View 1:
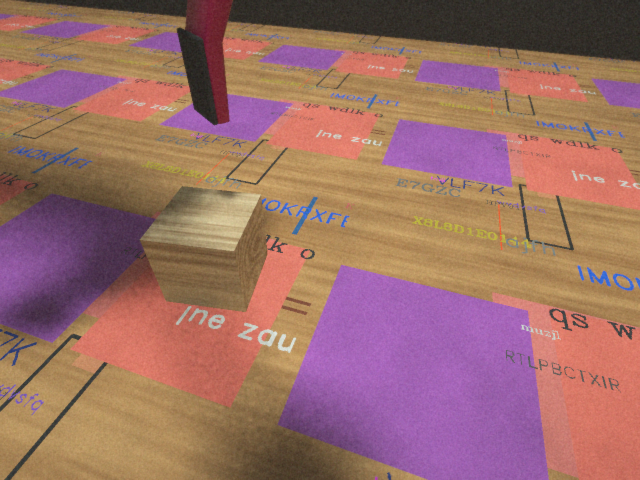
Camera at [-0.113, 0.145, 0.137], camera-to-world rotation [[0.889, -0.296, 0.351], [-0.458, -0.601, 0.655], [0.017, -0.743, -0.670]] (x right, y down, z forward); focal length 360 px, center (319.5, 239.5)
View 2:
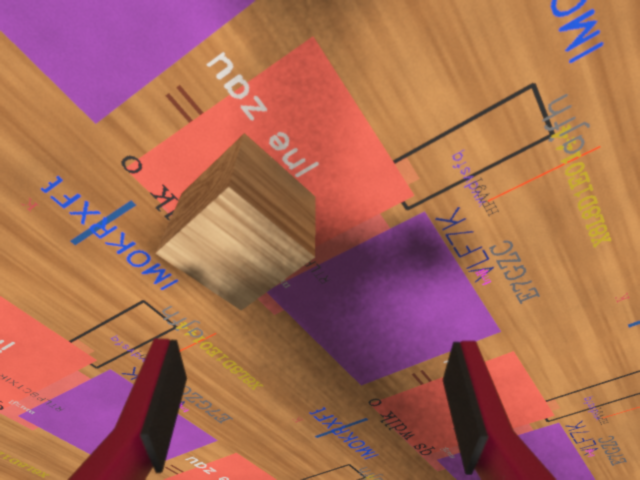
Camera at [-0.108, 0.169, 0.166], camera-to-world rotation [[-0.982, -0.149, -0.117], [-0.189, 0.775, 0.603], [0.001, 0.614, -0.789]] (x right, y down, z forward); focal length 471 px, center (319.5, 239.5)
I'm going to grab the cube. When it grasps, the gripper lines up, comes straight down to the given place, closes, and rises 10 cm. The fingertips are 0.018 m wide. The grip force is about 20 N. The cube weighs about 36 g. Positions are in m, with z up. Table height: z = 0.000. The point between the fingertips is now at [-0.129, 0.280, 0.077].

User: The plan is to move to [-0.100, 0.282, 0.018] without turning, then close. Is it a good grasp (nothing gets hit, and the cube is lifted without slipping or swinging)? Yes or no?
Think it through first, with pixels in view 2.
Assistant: Open fingertips: [142, 229] and [342, 231]
Their height above the table: 0.018 m
Way in: clear.
The fingers overlap it by 0.021 m from their tips.
Width at the pads: 0.054 m
Once gripped, the pads press on it head-on.
Weight: about 36 g
Center of mass: [242, 222], 0.004 m horizontally from the middle of where it's gripped
The pads can hold that.
Answer: Yes

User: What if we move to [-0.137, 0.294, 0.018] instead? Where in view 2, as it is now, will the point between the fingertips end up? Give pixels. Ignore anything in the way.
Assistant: [328, 267]

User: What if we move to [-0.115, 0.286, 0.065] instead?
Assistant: [271, 335]

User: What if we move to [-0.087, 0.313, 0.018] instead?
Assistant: [207, 282]

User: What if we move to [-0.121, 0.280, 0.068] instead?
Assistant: [291, 332]

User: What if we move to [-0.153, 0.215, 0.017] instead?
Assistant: [427, 88]

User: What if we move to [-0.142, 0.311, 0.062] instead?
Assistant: [335, 381]

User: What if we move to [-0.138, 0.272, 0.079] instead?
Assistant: [351, 349]

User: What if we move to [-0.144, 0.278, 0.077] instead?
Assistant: [367, 361]
